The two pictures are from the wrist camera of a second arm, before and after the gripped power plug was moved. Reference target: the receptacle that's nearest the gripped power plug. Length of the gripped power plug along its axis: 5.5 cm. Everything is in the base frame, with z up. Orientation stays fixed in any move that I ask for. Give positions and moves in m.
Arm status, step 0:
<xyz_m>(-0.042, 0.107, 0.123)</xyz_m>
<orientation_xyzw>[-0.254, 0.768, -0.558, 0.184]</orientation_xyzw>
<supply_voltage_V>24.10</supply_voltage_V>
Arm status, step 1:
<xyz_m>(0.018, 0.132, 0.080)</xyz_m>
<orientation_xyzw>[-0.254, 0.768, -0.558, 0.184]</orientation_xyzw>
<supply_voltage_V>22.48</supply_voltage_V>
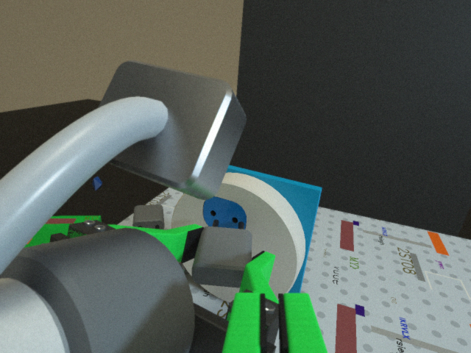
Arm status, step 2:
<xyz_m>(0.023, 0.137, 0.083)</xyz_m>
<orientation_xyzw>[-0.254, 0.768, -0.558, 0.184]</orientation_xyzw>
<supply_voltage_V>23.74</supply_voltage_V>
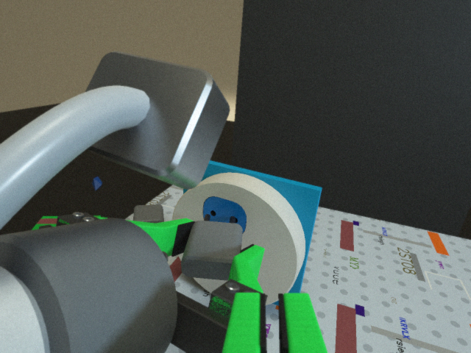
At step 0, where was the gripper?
(-0.042, 0.107, 0.123)

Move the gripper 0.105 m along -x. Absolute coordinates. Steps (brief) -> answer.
Now at (0.023, 0.137, 0.083)
Move by (-0.105, 0.000, 0.000)
x: 0.023 - 0.105 = -0.082
y: 0.137 + 0.000 = 0.137
z: 0.083 + 0.000 = 0.083
=> (-0.082, 0.137, 0.083)
